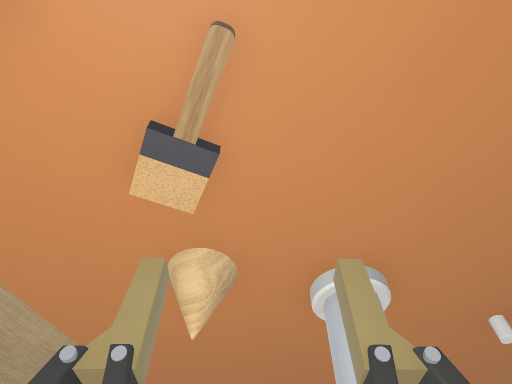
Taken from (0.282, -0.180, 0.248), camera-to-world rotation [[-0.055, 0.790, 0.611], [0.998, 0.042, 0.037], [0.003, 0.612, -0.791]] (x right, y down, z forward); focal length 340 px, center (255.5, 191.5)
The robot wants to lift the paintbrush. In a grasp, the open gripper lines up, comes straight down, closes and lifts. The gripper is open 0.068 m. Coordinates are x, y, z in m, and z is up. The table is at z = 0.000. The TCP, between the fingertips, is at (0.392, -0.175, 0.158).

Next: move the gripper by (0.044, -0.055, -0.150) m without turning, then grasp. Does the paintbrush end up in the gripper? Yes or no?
No

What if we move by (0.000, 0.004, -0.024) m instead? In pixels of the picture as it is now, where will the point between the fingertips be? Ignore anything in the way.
(260, 229)

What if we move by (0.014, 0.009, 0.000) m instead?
(271, 291)

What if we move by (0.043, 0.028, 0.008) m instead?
(308, 344)

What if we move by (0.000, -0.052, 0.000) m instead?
(121, 264)
